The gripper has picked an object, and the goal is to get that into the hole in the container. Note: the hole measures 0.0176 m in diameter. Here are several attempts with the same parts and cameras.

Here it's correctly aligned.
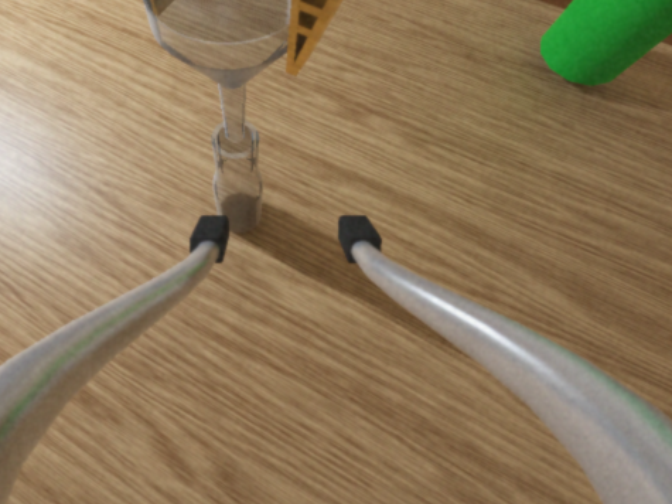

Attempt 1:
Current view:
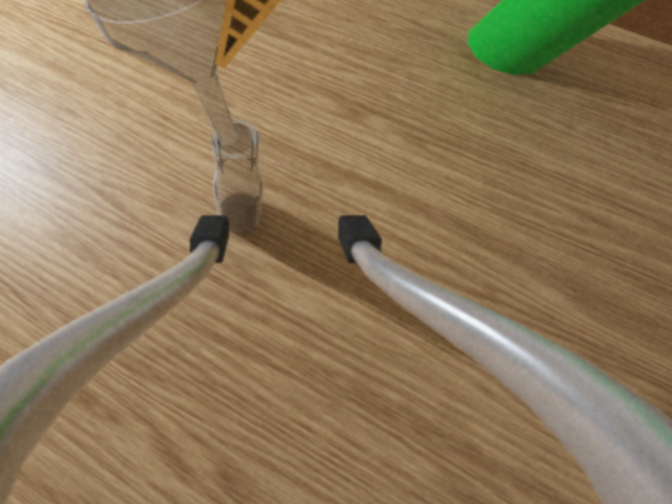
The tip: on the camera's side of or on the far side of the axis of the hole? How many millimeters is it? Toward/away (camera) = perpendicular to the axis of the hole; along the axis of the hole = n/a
1 mm to the camera's side
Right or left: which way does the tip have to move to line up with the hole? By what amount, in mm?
3 mm right
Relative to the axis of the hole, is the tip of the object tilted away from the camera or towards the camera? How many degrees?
8 deg towards
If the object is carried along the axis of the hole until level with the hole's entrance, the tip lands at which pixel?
[228, 140]
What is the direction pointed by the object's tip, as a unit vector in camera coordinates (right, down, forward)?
[0.18, 0.57, 0.80]
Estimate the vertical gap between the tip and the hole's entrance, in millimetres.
3

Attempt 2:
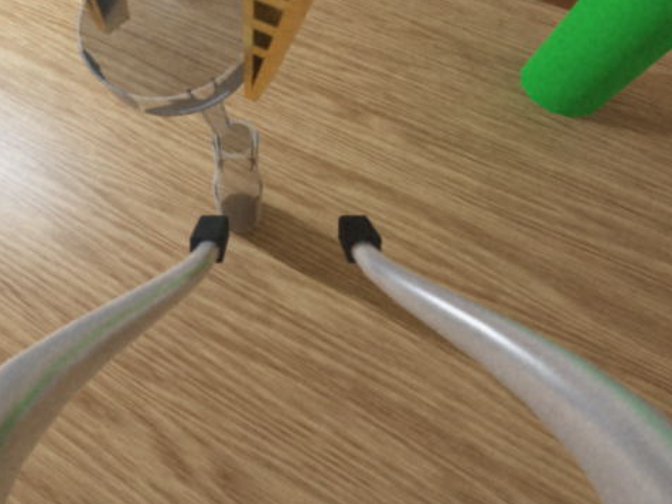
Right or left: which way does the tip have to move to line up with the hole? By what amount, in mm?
6 mm right
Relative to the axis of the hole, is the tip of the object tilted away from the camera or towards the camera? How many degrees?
12 deg away
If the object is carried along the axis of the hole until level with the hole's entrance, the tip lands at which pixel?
[222, 138]
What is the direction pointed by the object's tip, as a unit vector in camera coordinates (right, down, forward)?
[0.07, 0.27, 0.96]
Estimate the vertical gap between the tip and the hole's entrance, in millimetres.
8

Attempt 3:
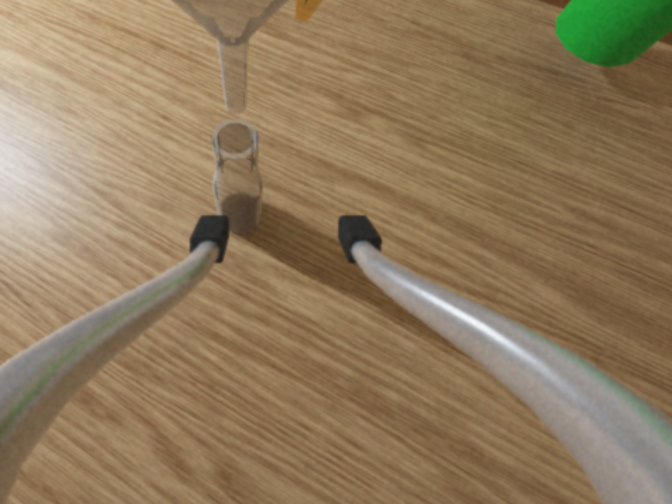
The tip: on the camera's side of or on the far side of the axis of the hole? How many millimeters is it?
2 mm to the far side
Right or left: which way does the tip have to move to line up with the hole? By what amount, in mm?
1 mm left
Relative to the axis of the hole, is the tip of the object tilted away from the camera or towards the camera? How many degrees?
0 deg
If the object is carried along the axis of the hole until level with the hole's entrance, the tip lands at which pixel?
[237, 134]
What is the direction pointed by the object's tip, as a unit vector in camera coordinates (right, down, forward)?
[-0.05, 0.48, 0.88]
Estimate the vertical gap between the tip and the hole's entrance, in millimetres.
22

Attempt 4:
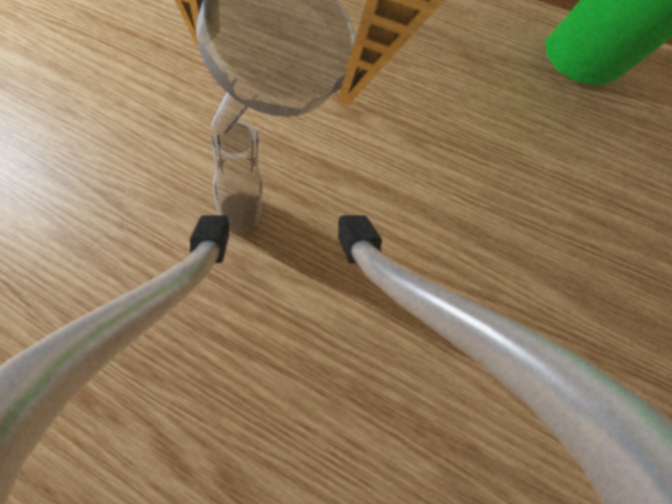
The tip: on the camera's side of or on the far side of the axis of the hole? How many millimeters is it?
5 mm to the far side
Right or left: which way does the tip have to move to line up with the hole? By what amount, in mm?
7 mm right
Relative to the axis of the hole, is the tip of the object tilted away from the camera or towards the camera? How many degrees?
14 deg away
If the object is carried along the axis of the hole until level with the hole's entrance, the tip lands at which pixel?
[221, 129]
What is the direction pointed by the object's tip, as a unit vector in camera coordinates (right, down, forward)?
[-0.36, 0.27, 0.89]
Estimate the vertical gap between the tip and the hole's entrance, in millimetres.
3

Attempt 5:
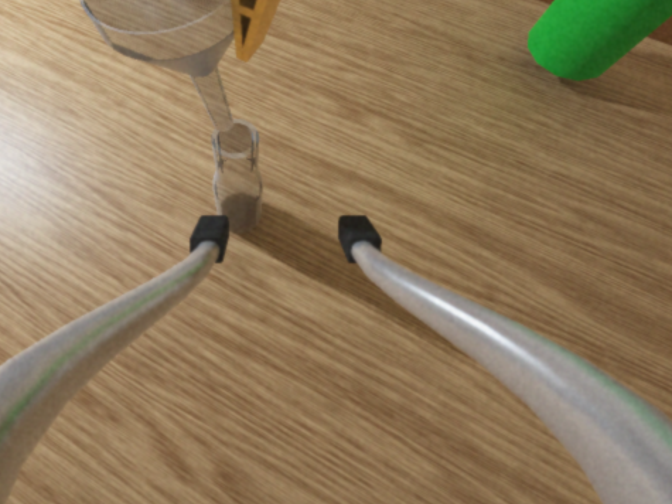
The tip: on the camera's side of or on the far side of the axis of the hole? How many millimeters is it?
2 mm to the far side
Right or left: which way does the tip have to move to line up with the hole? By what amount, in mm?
5 mm right
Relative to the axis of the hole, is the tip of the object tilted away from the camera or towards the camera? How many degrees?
2 deg away
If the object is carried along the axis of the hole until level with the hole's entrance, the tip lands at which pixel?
[225, 135]
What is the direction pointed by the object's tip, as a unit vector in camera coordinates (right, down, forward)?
[0.11, 0.44, 0.89]
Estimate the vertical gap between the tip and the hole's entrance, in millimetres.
9

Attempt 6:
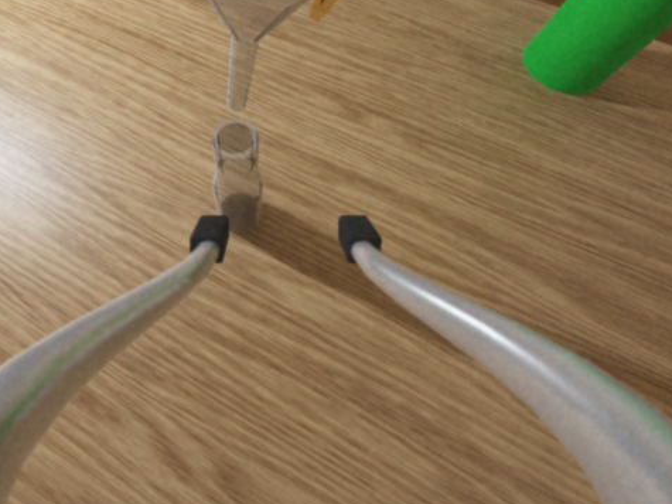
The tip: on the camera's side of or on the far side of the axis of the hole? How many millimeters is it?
12 mm to the far side
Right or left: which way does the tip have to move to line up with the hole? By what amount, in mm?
1 mm left
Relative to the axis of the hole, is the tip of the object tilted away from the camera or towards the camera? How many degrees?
5 deg towards
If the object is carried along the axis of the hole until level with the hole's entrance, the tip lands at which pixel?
[237, 116]
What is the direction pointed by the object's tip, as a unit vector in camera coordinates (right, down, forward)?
[-0.17, 0.56, 0.81]
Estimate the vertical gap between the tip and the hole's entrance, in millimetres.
9
